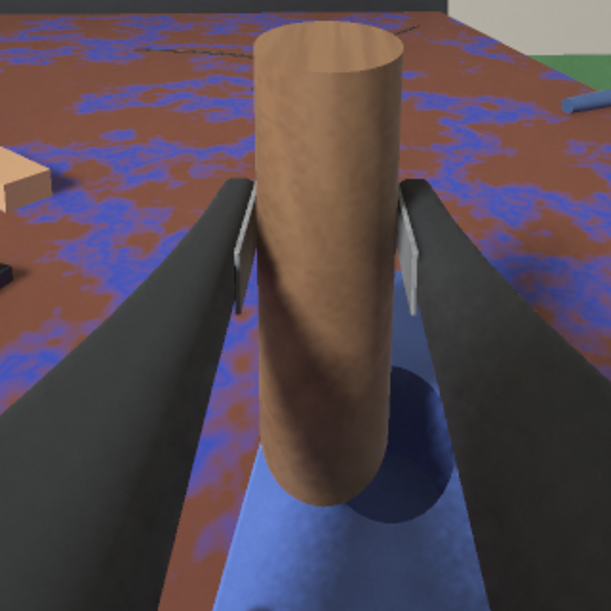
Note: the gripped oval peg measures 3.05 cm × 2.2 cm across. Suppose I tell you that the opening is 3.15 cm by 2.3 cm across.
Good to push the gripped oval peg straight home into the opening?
No. Swing the gripped oval peg's tail end 3.2° farther from the camera, pivoting on its leading end. Roll it 7.4° clockwise, as seen from its tail end. Move the gripped oval peg 10.9 mm right. Then slide it straight in.
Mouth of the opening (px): [387, 432]
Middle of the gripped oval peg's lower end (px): [324, 416]
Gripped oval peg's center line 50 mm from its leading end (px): [327, 147]
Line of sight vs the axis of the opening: 46.1°
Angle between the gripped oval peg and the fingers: 86.1°
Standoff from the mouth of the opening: 2.1 mm
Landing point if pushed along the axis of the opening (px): [324, 427]
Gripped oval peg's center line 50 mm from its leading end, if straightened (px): [325, 141]
